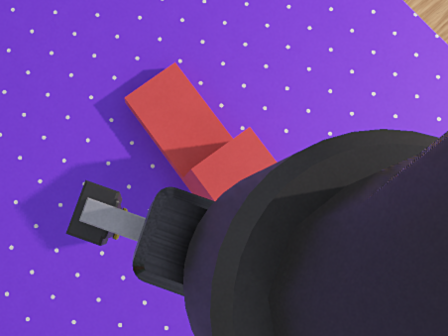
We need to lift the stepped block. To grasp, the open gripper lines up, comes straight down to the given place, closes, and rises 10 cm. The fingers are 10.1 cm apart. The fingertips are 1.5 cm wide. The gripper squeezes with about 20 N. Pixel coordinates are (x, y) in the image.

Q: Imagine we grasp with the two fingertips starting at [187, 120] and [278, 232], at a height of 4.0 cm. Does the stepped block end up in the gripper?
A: Yes.
